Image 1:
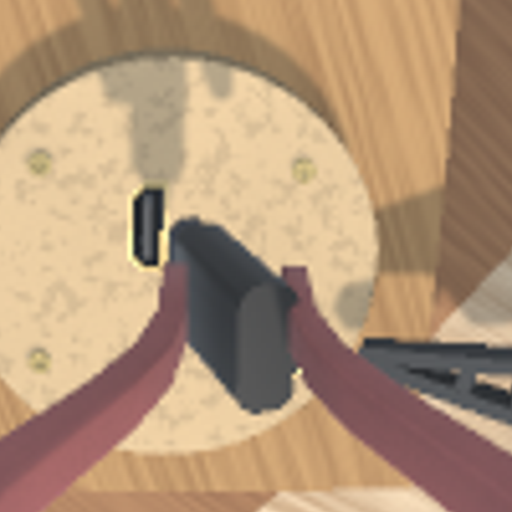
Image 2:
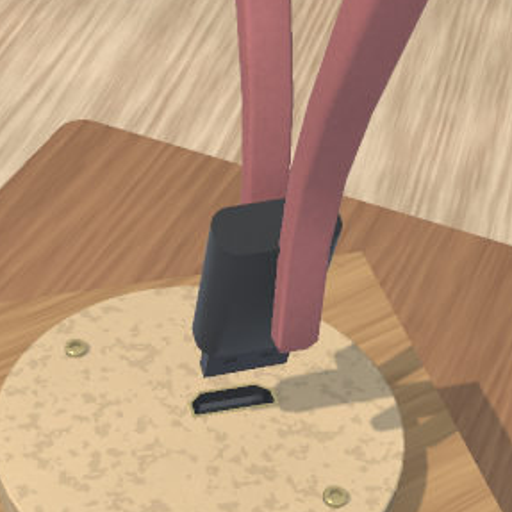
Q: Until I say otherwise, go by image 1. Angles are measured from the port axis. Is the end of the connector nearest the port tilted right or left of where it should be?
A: left
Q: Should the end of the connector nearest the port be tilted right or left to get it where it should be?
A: right
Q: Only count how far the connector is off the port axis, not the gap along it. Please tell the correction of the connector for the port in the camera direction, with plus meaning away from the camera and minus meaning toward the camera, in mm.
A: -1.3 mm
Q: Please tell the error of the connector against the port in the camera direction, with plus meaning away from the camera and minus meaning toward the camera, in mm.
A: +1.3 mm
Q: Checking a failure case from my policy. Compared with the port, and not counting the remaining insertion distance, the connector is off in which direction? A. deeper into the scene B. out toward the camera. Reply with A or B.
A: A
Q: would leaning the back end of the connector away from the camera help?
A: no
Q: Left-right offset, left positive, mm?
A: -4.7 mm
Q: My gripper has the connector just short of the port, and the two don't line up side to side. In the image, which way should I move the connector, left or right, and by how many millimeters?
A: Left, 4.7 mm
